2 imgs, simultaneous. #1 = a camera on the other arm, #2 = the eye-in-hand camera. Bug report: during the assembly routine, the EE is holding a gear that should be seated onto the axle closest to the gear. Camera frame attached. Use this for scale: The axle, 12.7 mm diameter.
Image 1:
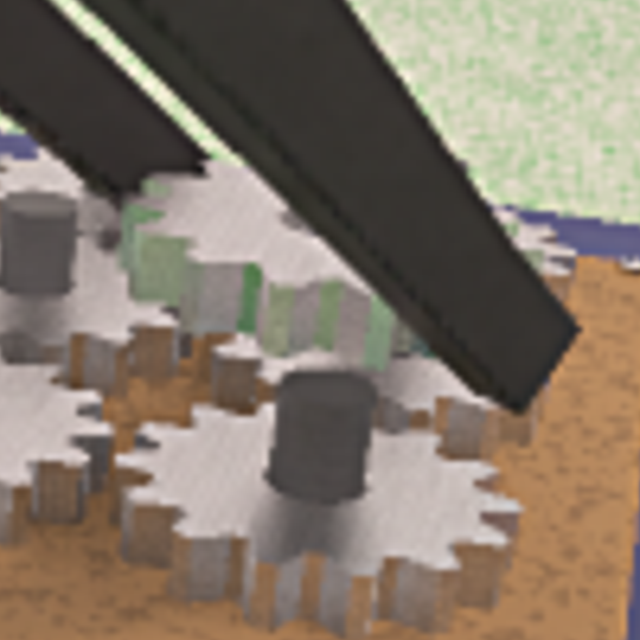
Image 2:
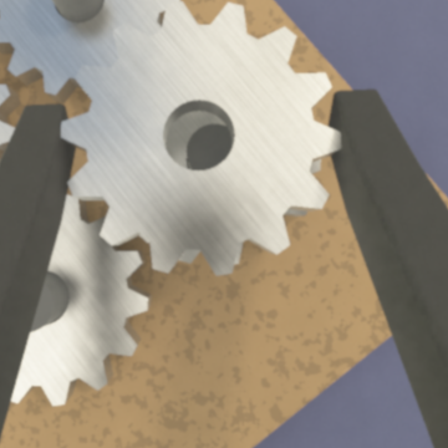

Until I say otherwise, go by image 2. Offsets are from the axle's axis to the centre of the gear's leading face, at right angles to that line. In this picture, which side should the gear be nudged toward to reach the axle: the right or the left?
It should be nudged toward the right.
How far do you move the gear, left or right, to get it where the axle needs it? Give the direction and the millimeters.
3.5 mm right
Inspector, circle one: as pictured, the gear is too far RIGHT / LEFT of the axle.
Left
